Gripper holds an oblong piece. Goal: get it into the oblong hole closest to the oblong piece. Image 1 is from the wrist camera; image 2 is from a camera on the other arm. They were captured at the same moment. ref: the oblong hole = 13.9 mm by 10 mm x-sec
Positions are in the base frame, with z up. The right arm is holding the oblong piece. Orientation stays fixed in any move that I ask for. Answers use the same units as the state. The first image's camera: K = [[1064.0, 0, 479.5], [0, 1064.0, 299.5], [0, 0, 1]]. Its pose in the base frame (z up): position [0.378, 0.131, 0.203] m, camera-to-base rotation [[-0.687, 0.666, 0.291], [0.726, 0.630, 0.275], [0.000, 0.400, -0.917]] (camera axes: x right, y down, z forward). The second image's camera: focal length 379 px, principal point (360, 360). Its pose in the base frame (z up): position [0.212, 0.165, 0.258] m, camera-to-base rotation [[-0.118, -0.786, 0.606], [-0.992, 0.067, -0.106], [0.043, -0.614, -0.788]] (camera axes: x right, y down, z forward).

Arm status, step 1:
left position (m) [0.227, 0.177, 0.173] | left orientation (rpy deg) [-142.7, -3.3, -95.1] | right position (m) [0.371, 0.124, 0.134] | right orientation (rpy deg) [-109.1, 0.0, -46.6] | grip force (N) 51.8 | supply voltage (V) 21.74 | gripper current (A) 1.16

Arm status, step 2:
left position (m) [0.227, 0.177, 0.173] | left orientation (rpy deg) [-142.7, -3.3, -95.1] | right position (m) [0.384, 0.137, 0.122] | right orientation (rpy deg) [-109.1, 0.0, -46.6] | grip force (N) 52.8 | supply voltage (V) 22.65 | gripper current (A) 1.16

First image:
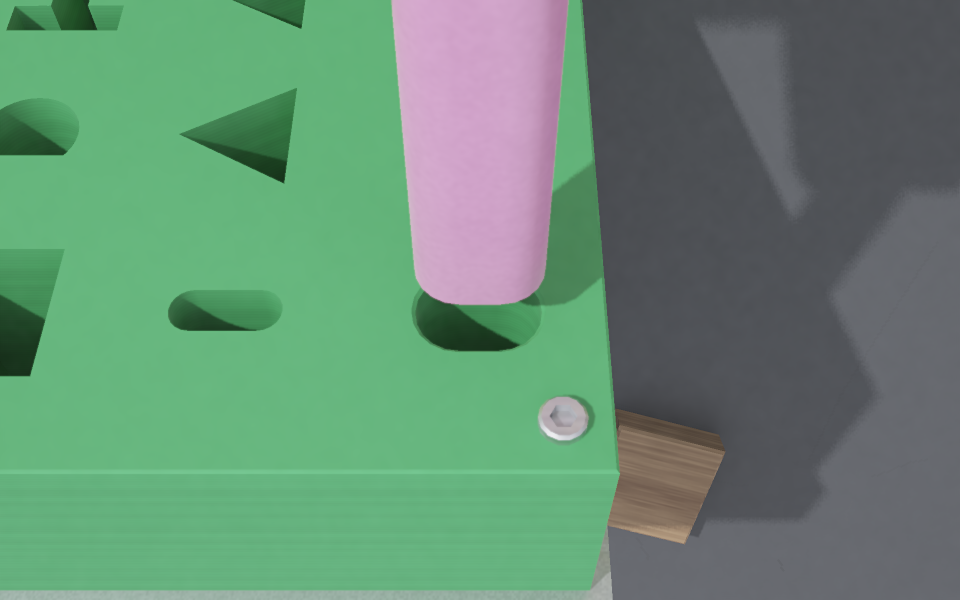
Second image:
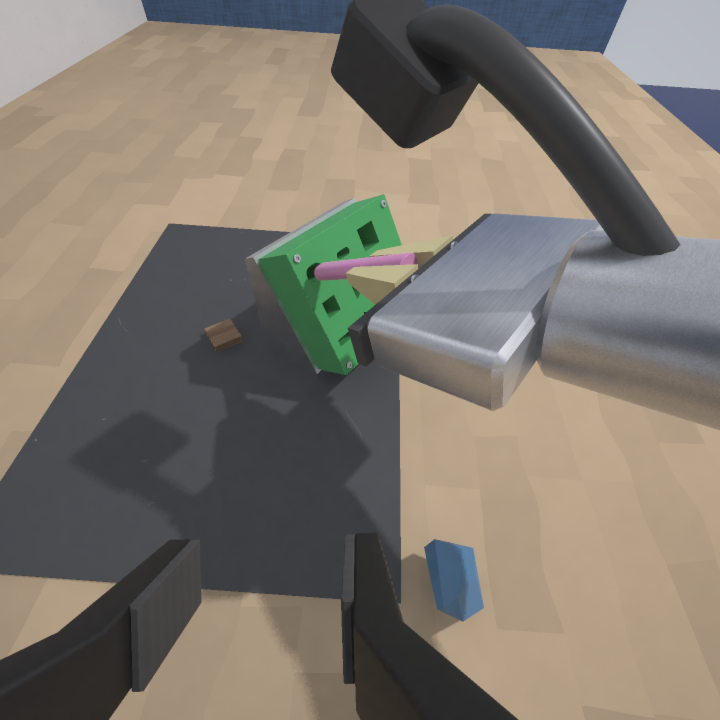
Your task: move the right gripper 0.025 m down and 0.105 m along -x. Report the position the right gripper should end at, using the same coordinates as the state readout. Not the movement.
[0.279, 0.137, 0.097]
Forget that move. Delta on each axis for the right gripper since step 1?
[0.013, 0.013, -0.012]
